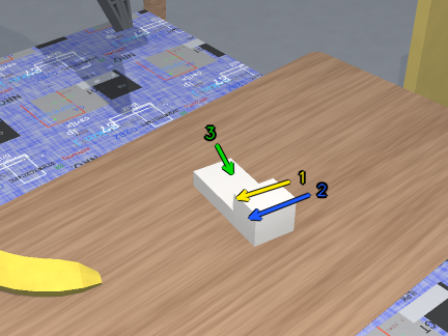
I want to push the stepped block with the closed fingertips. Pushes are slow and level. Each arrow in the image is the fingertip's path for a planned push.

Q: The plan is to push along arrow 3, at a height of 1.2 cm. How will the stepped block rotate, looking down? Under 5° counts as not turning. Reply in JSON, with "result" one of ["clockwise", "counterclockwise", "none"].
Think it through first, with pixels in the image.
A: The push goes from [217, 145] to [231, 172].
In the image, it goes mostly down.
The center of mass is at [248, 201].
The push's line passes through the center of mass.
Pushing down, through the center of mass, slides it with almost no turn.
Answer: {"result": "none"}
